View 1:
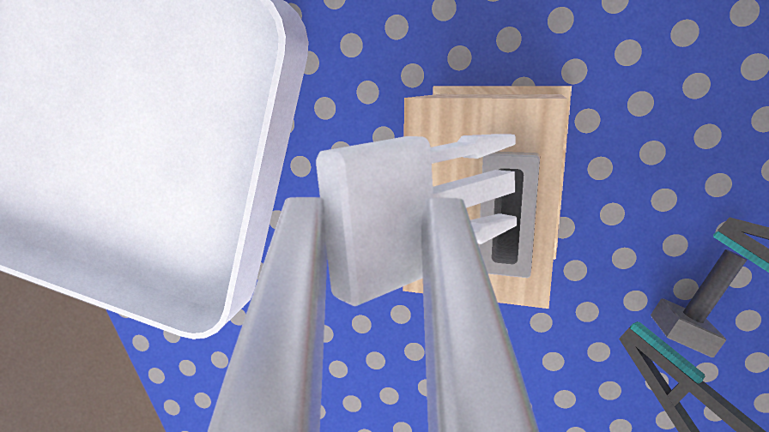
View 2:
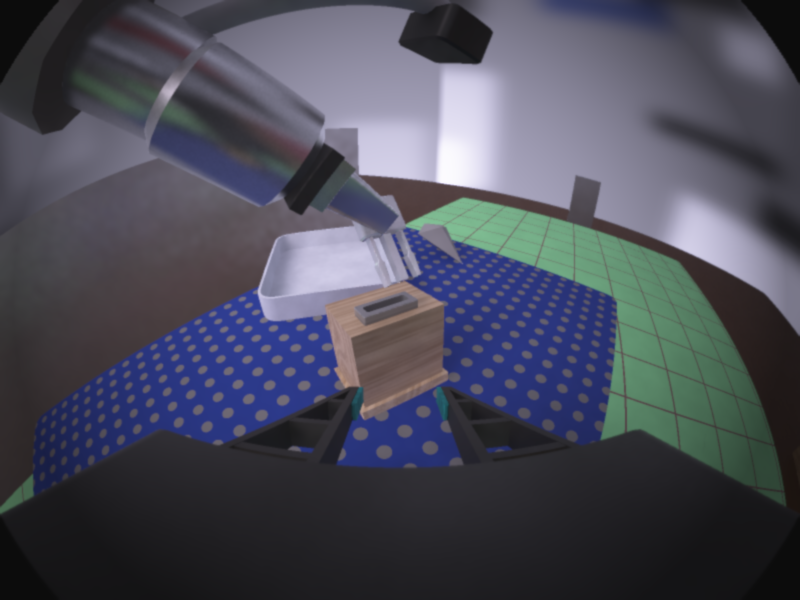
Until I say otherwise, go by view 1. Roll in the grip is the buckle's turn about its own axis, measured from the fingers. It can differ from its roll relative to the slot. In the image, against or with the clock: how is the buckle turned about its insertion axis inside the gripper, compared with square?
against the clock

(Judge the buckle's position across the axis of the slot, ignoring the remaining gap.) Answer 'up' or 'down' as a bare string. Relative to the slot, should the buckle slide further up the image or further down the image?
down

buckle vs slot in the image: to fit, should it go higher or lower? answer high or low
low

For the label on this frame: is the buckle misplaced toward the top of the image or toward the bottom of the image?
Top

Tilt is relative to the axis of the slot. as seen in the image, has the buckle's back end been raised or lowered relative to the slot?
it's been lowered.

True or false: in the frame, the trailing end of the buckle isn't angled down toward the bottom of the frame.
False

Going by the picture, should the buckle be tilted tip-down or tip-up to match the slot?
tip-down

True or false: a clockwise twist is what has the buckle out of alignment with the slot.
False

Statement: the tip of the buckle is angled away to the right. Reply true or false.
true

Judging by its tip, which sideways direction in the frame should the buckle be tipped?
Left
